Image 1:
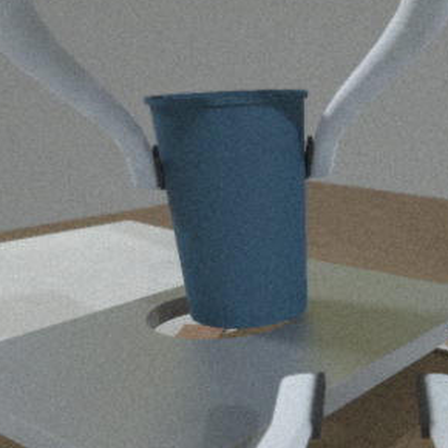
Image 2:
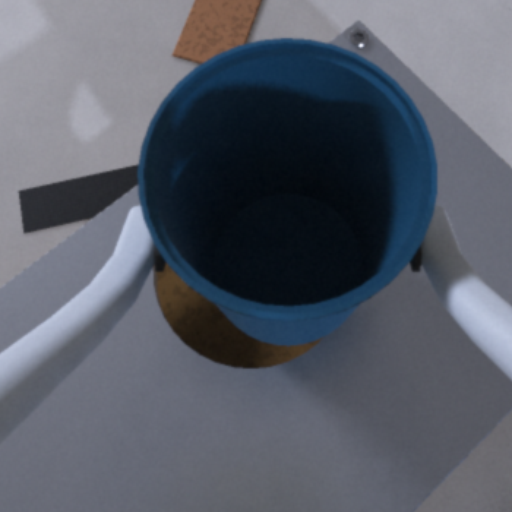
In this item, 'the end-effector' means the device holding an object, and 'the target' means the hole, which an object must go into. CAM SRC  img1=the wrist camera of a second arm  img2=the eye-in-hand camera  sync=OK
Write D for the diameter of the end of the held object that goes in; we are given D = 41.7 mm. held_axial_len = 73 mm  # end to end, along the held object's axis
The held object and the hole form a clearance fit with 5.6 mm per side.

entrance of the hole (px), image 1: (222, 312)
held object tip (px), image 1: (249, 307)
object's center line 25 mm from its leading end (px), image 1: (242, 240)
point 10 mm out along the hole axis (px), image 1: (220, 285)
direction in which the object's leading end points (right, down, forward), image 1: [0.04, 0.93, 0.36]
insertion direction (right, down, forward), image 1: [0.00, 0.94, 0.35]
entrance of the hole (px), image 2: (252, 266)
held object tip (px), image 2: (287, 265)
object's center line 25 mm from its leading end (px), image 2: (287, 241)
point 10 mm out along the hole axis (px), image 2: (251, 257)
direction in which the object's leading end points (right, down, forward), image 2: [0.00, 0.38, 0.93]
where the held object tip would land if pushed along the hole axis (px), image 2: (287, 266)
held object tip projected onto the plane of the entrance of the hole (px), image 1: (249, 310)
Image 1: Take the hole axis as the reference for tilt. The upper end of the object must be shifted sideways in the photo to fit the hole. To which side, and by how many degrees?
Right, 2°
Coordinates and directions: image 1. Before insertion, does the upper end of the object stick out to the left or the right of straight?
left
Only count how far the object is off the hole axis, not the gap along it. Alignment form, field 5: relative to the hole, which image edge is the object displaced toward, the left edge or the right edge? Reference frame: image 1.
Right edge
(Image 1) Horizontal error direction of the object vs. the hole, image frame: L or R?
R
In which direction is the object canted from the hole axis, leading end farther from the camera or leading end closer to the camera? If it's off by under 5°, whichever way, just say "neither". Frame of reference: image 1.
neither
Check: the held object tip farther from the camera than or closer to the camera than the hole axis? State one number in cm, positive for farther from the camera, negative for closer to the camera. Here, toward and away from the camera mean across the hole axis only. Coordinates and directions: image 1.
0.05
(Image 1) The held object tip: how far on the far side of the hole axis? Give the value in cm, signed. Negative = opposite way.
0.05
